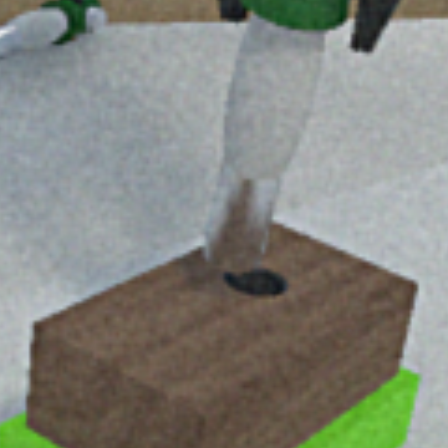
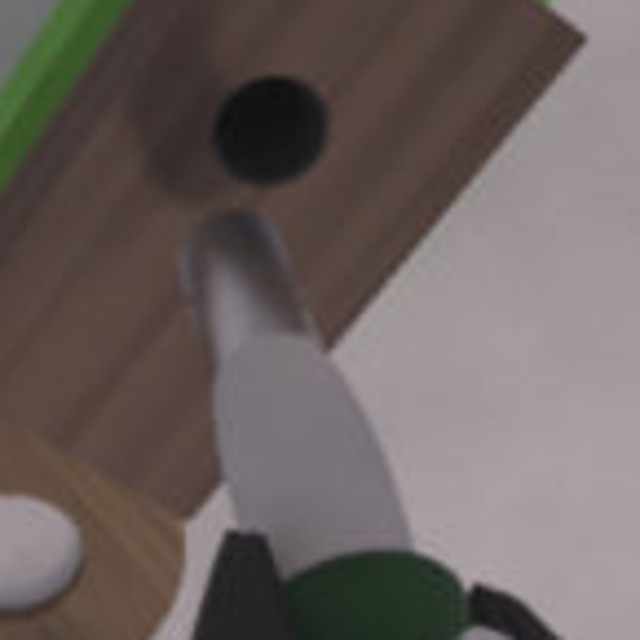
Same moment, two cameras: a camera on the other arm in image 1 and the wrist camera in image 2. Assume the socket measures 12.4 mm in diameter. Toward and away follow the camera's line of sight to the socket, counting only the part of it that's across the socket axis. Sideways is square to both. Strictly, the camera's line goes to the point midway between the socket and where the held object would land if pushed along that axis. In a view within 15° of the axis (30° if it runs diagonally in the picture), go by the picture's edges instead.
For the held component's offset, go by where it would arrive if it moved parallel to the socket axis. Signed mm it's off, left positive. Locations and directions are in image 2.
10.0 mm
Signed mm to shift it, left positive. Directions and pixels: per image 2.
-10.0 mm
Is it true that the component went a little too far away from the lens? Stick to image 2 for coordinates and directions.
Yes
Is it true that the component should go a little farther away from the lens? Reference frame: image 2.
No
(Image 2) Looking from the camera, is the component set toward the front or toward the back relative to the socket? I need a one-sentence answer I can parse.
It is set toward the back.
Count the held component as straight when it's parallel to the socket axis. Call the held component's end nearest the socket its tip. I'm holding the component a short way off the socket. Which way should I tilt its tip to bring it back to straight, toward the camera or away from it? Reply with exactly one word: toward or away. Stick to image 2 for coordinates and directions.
away
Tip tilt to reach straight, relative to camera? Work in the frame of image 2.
13.2° away from the camera.
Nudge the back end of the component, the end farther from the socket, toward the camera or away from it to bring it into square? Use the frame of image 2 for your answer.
Toward the camera
